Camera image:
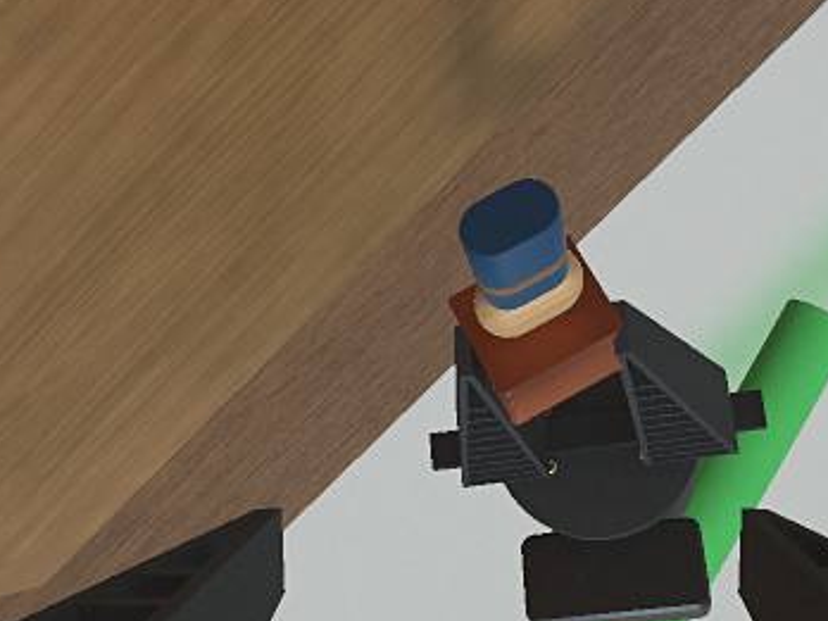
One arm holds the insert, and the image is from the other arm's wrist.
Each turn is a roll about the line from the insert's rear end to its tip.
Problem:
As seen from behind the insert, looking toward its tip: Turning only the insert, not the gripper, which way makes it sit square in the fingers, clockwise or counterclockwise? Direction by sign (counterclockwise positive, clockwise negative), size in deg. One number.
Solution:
23

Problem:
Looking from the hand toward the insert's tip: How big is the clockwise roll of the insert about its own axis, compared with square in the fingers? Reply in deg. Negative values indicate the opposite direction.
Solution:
23
